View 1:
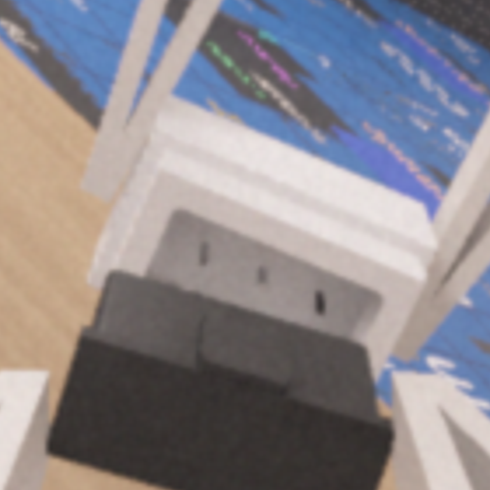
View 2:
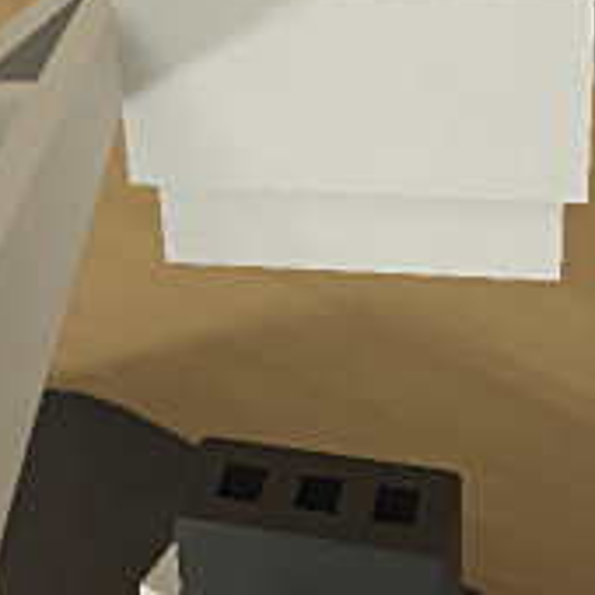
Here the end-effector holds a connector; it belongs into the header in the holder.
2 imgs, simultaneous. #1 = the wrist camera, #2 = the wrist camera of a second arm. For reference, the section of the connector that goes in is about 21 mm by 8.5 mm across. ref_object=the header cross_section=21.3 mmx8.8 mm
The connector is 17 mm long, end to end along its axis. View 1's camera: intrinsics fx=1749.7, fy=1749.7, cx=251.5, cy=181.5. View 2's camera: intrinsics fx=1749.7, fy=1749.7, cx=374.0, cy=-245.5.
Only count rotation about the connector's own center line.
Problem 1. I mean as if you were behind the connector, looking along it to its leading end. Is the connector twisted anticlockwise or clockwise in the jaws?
Clockwise
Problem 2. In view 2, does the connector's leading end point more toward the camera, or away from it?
Toward
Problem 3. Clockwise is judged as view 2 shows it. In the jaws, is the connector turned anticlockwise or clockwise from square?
Anticlockwise
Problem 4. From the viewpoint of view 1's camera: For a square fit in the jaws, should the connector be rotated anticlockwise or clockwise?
Anticlockwise
